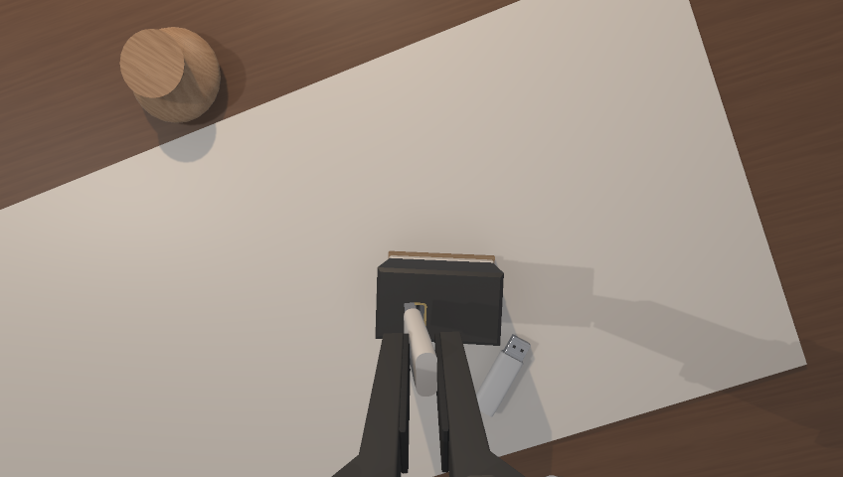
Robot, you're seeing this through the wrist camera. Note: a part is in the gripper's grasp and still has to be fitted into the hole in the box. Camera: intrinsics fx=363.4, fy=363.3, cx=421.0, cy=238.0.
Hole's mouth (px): (418, 318)
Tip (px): (409, 315)
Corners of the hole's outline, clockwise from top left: (413, 304), (424, 305), (423, 331), (412, 330)
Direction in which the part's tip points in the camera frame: [-0.14, -0.15, 0.98]
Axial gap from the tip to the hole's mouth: 9.9 mm
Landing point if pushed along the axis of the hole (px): (411, 309)
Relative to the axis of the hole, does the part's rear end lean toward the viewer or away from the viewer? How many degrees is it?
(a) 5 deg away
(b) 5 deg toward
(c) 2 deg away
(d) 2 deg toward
c
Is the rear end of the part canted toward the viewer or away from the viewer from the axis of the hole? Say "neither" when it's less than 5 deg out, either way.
neither
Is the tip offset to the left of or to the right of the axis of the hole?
Left
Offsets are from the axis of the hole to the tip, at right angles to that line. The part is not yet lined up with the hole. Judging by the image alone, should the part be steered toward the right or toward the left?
Toward the right
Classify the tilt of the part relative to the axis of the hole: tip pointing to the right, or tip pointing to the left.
Left
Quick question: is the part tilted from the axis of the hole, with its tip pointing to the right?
No
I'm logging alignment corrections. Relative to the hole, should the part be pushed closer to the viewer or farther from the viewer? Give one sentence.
It should be pushed farther from the viewer.
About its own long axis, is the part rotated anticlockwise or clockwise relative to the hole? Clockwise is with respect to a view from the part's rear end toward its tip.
Anticlockwise
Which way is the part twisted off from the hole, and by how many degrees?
Counterclockwise, 4°
